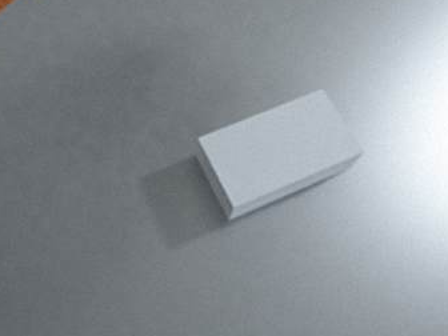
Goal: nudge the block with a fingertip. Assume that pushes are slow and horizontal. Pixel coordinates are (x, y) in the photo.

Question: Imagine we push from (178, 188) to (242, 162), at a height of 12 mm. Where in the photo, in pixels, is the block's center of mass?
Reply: (276, 153)

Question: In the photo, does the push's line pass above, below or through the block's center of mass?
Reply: Through it

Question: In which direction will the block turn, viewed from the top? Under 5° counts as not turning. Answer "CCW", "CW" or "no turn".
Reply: no turn
